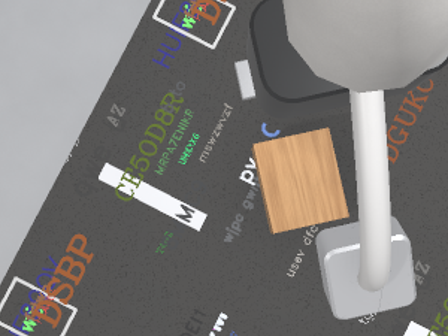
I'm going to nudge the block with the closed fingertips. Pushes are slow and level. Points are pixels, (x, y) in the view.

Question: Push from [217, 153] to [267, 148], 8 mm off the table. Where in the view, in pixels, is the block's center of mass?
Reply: [298, 181]

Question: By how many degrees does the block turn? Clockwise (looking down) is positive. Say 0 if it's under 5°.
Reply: 24
